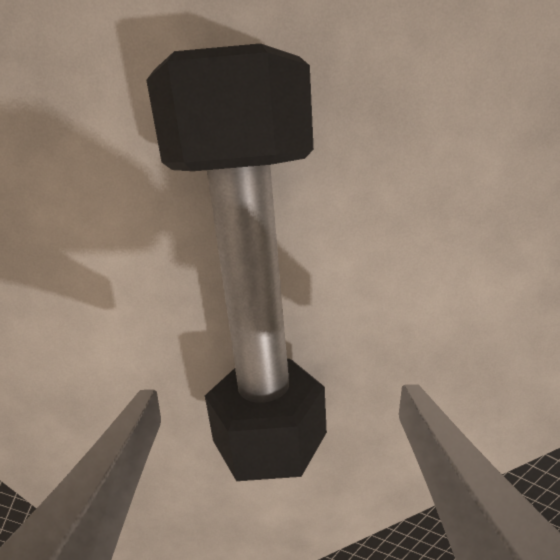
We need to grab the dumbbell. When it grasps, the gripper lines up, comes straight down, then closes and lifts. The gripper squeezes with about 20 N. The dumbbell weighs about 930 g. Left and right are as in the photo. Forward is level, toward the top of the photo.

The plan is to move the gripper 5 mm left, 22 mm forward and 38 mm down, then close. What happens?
It's held firmly, and lifts cleanly.

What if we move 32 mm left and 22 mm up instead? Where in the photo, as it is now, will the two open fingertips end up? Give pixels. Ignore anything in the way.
[34, 453] and [320, 447]

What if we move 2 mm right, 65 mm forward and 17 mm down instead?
[158, 221] and [411, 217]

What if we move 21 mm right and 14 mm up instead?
[209, 432] and [474, 426]

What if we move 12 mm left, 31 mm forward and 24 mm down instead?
[138, 301] and [360, 297]

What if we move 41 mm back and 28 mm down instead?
[186, 436] and [371, 432]

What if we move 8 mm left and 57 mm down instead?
[176, 331] and [350, 328]

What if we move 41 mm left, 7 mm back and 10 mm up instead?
[36, 443] and [292, 437]
